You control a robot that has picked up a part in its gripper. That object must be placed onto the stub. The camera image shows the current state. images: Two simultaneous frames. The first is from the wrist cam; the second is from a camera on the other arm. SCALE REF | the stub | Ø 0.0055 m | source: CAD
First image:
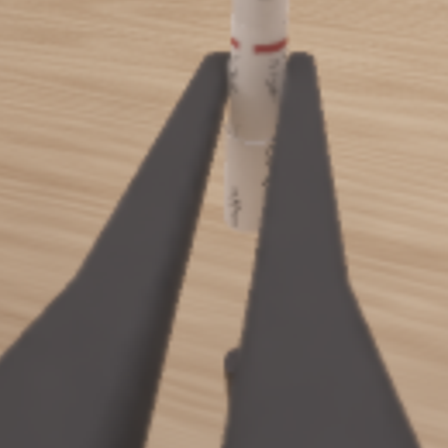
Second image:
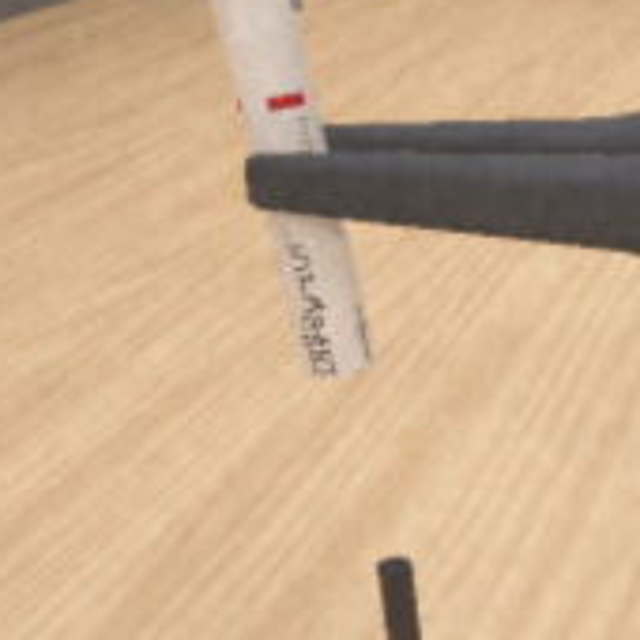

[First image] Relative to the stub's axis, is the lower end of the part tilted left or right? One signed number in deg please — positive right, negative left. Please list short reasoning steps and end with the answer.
Lower end at [252, 215]
30 mm back along its center line: [258, 65]
If it were straight, that would be at [240, 74]
The difference has a component of 18.9 px right
At about 5.95 px/mm, that's 18.9 / 5.95 = 3.2 mm
Its upper end leans asin(3.2 / 30) = 6° that way, so its lower end points left
Answer: -6

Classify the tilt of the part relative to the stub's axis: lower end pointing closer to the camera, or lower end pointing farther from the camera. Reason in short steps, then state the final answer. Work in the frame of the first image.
Lower end at [252, 215]
30 mm back along its center line: [258, 65]
If it were straight, that would be at [240, 74]
The difference has a component of 8.2 px farther from the camera
At about 3.32 px/mm, that's 8.2 / 3.32 = 2.5 mm
Its upper end leans asin(2.5 / 30) = 5° that way, so its lower end points closer to the camera
Answer: closer

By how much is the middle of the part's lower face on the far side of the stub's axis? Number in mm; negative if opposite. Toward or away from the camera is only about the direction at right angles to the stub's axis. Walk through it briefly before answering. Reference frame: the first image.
The first image: lower end at [252, 215], stub at [237, 359]
The second image: lower end at [340, 366], stub at [394, 565]
Let g be the gap along the axis, d the offset away from the first image's camera, and s the offset to the right in the first image
s ≈ 5.0 mm
In the first image it looks 21.9 mm out along the axis: 0.64 g + 0.77 d - 0.02 s = 21.9
In the second image it looks 28.6 mm out along the axis: 0.86 g - 0.05 d + 0.5 s = 28.6
Solving: g = 30.5 mm, d = 3.2 mm
Answer: 3.2
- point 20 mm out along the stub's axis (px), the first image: [229, 278]
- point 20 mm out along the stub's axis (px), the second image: [378, 445]
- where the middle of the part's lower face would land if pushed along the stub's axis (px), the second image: [367, 553]
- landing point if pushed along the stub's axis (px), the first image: [262, 339]

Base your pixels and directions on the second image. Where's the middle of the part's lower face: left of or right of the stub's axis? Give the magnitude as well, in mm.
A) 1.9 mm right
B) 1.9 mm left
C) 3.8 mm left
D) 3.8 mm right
C
